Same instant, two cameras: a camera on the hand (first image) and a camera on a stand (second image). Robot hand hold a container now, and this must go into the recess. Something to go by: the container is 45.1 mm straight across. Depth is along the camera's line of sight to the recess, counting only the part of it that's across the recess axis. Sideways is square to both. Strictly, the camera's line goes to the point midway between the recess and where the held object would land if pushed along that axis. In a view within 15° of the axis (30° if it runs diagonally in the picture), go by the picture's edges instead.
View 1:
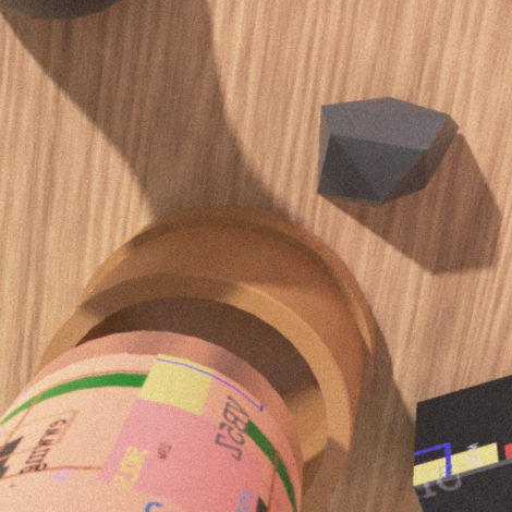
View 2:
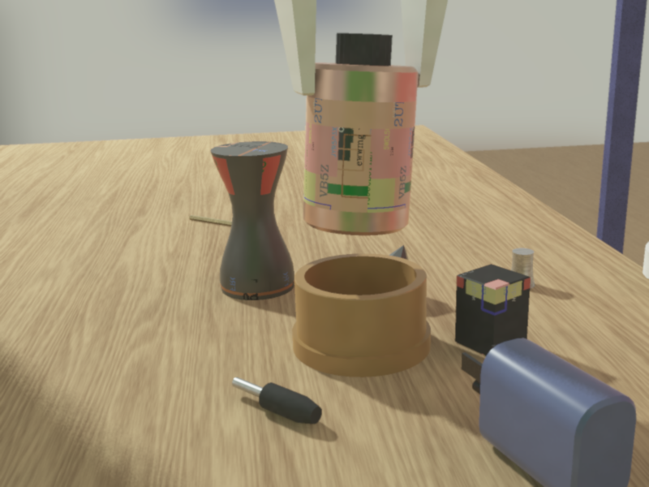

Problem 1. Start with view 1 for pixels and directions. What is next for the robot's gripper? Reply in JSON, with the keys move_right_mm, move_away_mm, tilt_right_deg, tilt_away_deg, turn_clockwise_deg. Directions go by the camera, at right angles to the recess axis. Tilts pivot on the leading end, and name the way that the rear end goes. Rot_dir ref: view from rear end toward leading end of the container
{"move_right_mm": 2.3, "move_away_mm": 4.8, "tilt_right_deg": -3, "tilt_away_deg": 4, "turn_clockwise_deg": 0}
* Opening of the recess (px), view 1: (190,424)
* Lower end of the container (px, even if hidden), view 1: (155,463)
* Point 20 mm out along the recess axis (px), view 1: (159,489)
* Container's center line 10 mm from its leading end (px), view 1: (141,499)
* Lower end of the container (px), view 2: (355,223)
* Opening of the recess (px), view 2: (360,274)
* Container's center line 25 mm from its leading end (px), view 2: (358,166)
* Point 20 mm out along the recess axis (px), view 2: (359,229)
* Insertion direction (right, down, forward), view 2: [0.03, 0.95, 0.31]
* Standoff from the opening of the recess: 21.1 mm
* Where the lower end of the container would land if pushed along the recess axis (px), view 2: (356,270)
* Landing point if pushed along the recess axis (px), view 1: (190,396)

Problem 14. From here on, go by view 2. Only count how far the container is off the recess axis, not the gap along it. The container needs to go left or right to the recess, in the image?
Right

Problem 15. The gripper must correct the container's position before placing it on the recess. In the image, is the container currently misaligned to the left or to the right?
To the left
